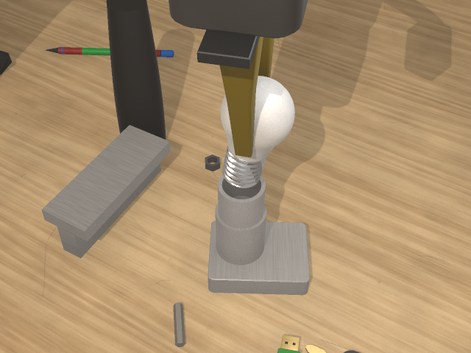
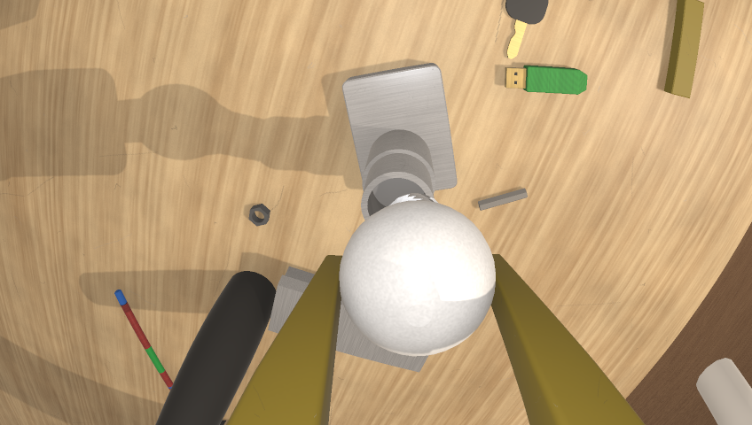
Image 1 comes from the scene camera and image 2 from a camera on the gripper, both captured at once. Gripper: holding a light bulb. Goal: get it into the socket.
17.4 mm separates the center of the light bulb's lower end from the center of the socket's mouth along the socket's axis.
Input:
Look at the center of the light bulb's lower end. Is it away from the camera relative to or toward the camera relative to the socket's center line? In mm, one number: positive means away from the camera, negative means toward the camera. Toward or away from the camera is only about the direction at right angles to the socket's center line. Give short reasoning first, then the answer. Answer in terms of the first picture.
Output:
The first picture: leading end at (240, 174), socket at (241, 184)
The second picture: leading end at (414, 223), socket at (397, 206)
Let g be the gap along the axis, d the offset away from the first picture's camera, and s the offset to the right in the first picture
s ≈ -0.7 mm
In the first picture it looks 6.7 mm out along the axis: 0.68 g + 0.73 d = 6.7
In the second picture it looks 7.1 mm across the axis (right is positive): -0.98 d - 0.21 s = 7.1
Solving: g = 17.5 mm, d = -7.1 mm
Answer: -7.1
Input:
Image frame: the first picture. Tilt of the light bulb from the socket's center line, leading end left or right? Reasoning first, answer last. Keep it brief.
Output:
Leading end at (240, 174)
50 mm back along its center line: (256, 118)
If it were straight, that would be at (242, 115)
The difference has a component of 13.8 px right
At about 1.69 px/mm, that's 13.8 / 1.69 = 8.2 mm
Its tail end leans asin(8.2 / 50) = 9° that way, so its leading end points left
Answer: left
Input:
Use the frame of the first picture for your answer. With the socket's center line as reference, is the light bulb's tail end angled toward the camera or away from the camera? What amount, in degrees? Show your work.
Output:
Leading end at (240, 174)
50 mm back along its center line: (256, 118)
If it were straight, that would be at (242, 115)
The difference has a component of 1.3 px toward the camera
At about 1.1 px/mm, that's 1.3 / 1.1 = 1.2 mm
Its tail end leans asin(1.2 / 50) = 1° that way, so its leading end points away from the camera
Answer: 1° toward
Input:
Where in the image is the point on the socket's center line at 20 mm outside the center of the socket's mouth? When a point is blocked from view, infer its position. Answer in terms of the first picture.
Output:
(242, 163)
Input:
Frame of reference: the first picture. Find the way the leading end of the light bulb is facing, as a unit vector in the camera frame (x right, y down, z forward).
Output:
[-0.17, 0.66, 0.73]
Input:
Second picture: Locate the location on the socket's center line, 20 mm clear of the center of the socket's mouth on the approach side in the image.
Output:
(396, 227)
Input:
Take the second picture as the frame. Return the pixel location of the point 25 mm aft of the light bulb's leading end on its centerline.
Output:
(415, 243)
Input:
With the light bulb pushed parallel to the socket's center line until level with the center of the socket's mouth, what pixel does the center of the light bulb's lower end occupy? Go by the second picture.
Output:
(414, 205)
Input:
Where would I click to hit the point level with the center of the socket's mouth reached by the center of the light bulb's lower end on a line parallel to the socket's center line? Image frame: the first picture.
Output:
(240, 192)
